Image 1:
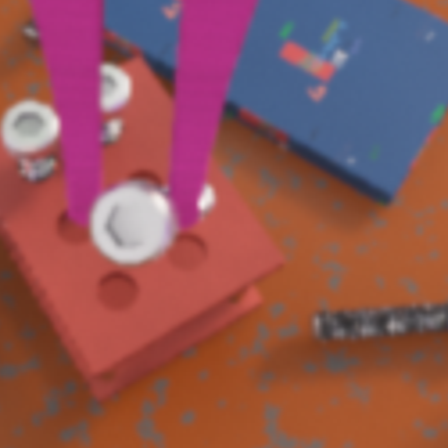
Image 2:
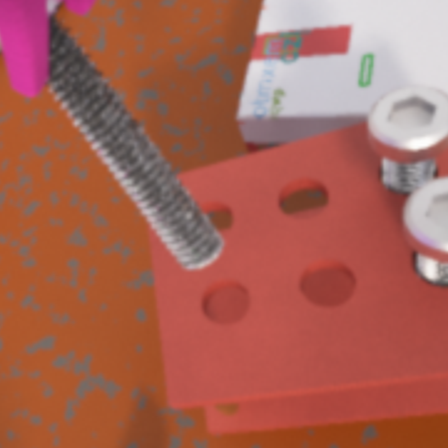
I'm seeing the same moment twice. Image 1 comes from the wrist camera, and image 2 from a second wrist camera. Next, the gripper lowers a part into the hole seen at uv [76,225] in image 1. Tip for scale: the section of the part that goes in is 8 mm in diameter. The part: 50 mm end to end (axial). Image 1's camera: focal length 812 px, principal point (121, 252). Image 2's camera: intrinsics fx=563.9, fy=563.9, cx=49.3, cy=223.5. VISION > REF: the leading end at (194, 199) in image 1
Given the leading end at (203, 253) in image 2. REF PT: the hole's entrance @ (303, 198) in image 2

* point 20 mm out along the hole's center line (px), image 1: (71, 189)
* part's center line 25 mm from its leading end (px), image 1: (167, 210)
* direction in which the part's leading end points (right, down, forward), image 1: [0.28, -0.14, 0.95]
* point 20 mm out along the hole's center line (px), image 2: (290, 143)
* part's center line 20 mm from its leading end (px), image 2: (133, 159)
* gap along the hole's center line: 25 mm
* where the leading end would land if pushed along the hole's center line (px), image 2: (234, 304)
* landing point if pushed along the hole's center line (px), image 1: (185, 243)
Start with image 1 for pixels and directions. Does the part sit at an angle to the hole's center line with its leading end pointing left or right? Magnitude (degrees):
15° right
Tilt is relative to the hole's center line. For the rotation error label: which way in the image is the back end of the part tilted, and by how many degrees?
Left, 15°
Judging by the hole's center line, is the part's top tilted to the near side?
yes
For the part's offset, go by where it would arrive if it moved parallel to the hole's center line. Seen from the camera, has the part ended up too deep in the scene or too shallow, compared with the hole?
Too shallow
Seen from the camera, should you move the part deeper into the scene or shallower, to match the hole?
Deeper
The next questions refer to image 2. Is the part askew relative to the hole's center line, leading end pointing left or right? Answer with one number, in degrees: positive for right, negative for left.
11
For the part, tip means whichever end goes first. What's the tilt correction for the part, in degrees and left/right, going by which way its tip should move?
11° left
